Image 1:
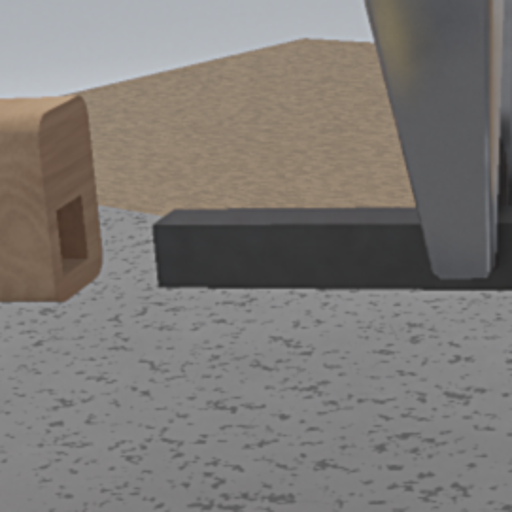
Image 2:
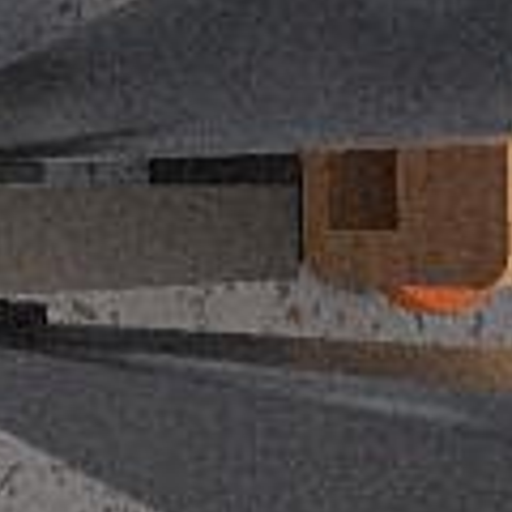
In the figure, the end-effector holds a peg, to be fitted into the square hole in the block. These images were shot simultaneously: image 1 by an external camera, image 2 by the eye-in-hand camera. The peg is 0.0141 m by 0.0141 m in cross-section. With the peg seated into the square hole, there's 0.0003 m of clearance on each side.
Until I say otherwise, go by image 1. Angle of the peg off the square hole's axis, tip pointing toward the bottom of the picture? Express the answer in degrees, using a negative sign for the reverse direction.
-0.3

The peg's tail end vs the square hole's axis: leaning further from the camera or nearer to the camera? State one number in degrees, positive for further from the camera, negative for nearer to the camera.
-1.3

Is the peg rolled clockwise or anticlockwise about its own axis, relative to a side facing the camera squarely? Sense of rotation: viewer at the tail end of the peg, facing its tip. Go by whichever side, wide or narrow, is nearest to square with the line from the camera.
Anticlockwise

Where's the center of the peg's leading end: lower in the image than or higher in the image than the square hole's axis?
Lower

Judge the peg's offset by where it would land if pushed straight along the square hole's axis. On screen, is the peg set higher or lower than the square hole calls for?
lower

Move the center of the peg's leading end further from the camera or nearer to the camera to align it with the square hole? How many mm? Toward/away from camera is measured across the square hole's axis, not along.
Nearer, 7.9 mm

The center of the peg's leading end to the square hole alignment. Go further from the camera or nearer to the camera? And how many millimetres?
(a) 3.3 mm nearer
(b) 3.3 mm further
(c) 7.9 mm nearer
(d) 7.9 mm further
c

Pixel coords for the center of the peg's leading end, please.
(166, 247)

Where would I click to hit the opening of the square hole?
(72, 235)

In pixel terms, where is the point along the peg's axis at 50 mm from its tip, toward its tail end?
(389, 248)

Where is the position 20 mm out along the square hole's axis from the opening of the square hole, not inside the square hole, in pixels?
(158, 234)

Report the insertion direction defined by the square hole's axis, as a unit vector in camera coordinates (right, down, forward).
[-0.93, 0.01, 0.36]

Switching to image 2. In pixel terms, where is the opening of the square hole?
(362, 185)

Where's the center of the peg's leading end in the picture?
(265, 232)

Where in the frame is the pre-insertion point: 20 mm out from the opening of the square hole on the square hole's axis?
(283, 187)

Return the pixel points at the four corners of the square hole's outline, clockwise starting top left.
(326, 141), (395, 137), (398, 230), (329, 230)

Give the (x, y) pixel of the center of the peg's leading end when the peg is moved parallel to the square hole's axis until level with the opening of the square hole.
(340, 227)

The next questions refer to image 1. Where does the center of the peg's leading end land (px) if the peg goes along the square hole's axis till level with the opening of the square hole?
(86, 248)

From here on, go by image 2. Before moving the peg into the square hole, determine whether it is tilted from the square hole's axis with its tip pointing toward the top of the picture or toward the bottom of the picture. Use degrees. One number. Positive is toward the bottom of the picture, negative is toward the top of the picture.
1.3
